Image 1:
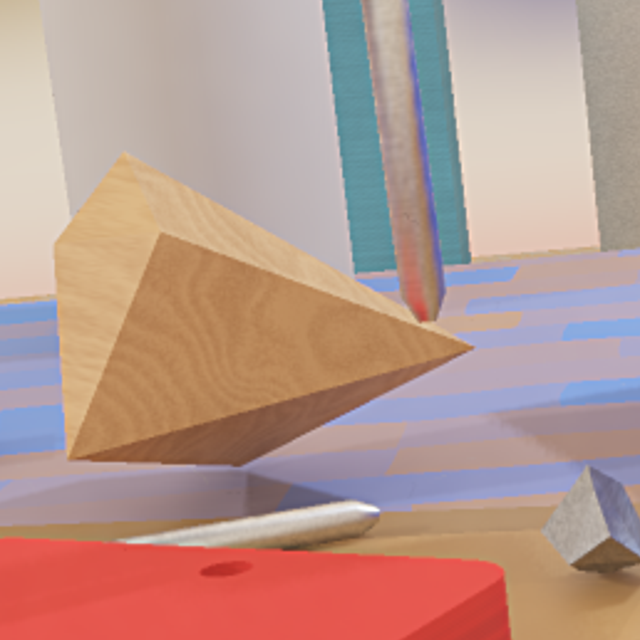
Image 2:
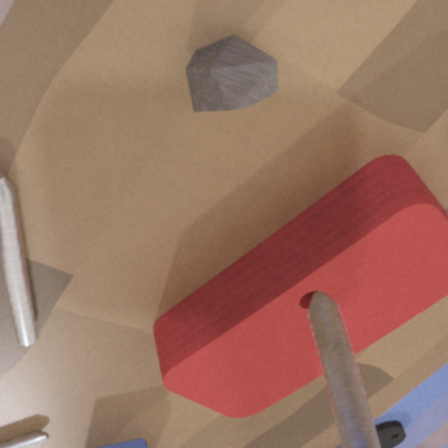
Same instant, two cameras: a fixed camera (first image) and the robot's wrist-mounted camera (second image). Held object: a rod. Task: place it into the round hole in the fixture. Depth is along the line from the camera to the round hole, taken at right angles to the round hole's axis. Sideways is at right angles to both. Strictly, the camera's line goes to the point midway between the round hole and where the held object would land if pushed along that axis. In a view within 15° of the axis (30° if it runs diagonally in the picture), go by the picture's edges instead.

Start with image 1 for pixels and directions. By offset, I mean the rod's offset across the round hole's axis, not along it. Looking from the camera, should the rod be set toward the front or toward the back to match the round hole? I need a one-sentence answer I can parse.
It should be set toward the front.
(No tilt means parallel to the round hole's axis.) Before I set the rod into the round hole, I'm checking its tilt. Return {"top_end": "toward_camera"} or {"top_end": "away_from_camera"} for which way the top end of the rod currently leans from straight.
{"top_end": "away_from_camera"}
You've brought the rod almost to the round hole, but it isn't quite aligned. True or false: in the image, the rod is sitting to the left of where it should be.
False
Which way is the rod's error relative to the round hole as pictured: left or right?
Right
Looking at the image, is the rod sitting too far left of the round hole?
No
